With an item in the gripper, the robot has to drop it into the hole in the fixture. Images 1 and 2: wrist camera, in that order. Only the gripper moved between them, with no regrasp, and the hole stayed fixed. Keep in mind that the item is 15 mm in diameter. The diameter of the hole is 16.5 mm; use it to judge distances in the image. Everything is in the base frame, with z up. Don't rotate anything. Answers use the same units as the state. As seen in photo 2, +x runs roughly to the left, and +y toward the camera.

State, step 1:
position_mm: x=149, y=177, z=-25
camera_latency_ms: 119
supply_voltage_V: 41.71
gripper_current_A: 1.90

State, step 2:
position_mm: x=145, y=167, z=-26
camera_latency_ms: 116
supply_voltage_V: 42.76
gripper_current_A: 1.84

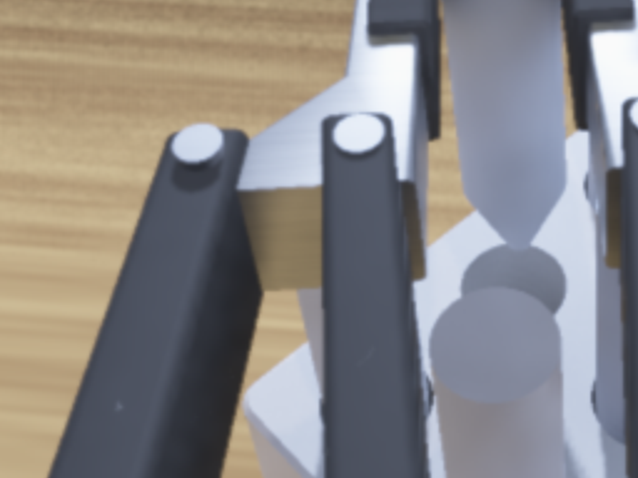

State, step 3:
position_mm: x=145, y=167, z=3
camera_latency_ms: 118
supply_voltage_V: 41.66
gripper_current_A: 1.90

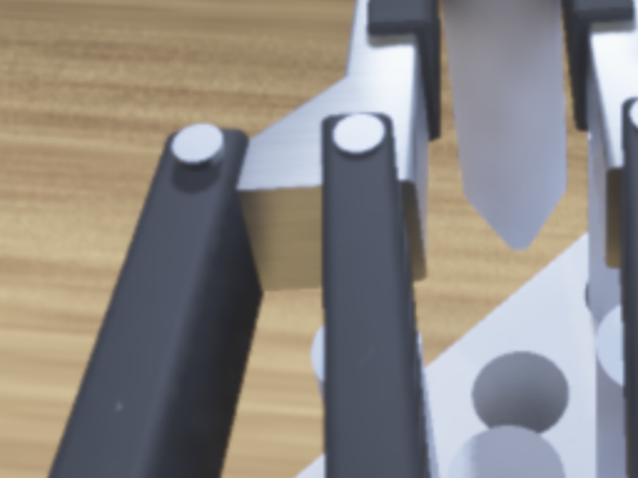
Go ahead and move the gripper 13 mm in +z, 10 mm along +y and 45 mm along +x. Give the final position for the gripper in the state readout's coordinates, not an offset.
x=190, y=177, z=16
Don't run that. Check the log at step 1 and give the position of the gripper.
x=149, y=177, z=-25
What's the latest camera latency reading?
118 ms
